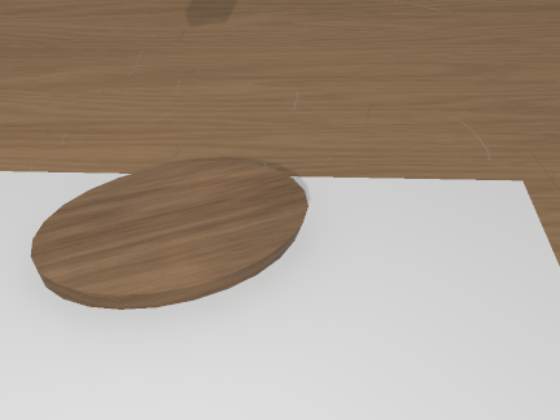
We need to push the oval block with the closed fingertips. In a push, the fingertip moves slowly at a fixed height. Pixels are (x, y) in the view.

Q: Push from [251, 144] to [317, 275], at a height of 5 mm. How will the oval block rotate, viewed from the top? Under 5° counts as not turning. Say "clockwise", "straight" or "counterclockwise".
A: clockwise
